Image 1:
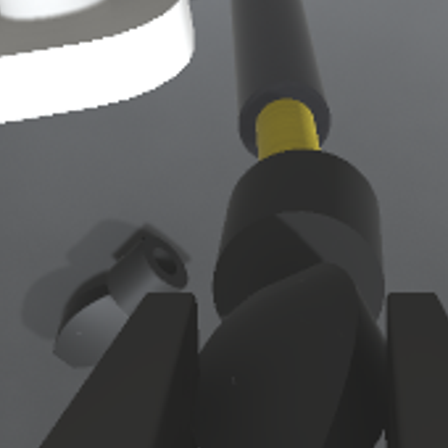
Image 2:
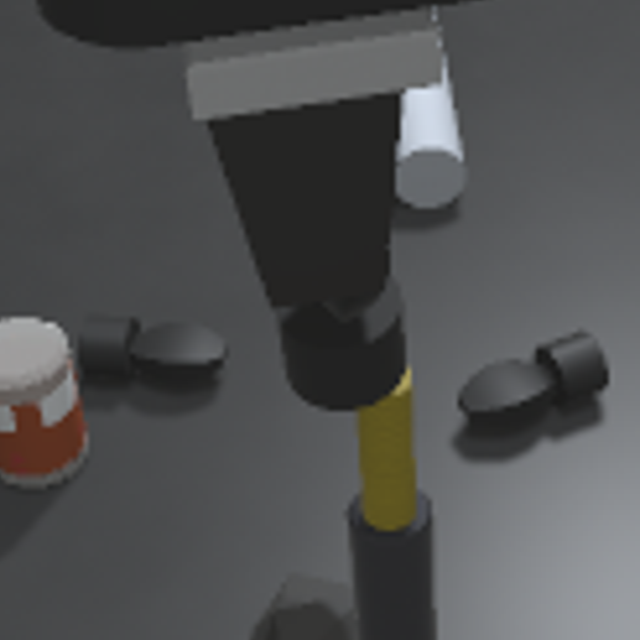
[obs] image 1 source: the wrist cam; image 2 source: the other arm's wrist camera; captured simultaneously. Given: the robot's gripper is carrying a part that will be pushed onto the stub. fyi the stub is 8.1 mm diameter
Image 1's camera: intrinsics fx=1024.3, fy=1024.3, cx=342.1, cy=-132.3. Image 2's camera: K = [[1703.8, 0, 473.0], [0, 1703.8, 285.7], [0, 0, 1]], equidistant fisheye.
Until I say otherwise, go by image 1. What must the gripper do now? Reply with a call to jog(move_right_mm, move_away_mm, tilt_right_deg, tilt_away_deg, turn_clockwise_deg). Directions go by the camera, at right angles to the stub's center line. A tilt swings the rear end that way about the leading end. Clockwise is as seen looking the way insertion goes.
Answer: jog(-0.5, 5.0, 7, 4, 0)
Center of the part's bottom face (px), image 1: [303, 217]
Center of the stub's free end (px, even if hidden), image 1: [302, 239]
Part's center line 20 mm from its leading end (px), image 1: [295, 337]
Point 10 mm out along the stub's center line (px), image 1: [311, 296]
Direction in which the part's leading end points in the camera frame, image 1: [0.00, -0.21, 0.98]
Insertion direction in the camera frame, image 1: [-0.13, -0.25, 0.96]
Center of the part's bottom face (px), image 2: [346, 365]
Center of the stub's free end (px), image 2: [383, 378]
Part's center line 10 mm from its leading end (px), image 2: [340, 316]
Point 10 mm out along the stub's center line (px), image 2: [380, 323]
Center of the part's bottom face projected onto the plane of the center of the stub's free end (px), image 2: [347, 383]
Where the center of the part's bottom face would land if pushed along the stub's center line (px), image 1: [300, 200]
